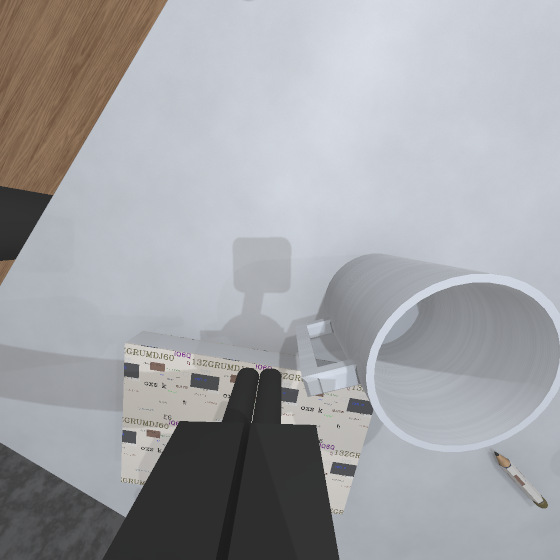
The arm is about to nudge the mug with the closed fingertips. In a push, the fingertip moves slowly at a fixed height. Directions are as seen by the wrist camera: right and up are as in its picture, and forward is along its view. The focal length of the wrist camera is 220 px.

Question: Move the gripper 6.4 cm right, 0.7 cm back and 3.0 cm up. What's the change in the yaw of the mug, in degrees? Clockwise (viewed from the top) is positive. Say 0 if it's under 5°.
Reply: 24

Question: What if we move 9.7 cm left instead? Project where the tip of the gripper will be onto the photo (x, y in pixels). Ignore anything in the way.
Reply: [57, 376]

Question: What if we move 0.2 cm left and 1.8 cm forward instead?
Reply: [258, 362]

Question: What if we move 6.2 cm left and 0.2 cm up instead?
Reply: [130, 371]
